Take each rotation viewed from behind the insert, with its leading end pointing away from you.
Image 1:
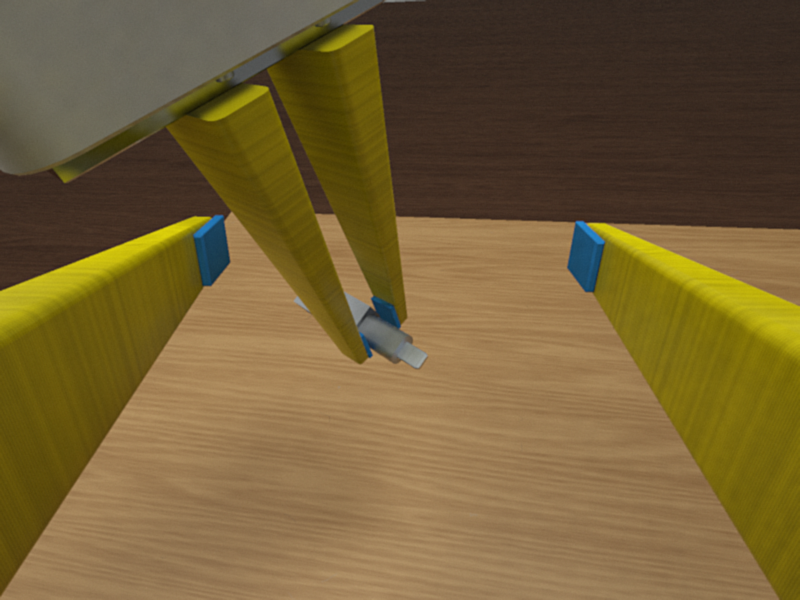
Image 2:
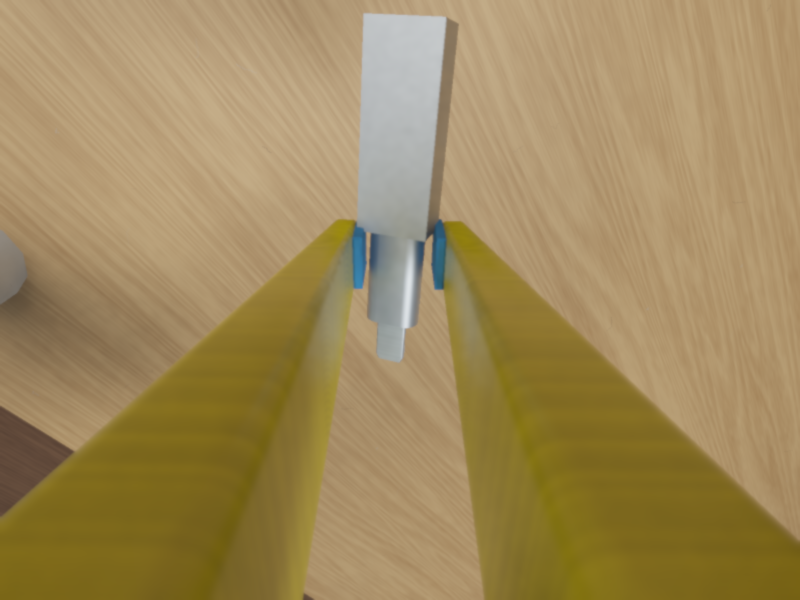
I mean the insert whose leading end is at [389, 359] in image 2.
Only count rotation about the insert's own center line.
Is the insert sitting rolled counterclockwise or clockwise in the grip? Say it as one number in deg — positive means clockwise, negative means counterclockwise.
+18

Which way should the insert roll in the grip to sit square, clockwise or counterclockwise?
Counterclockwise
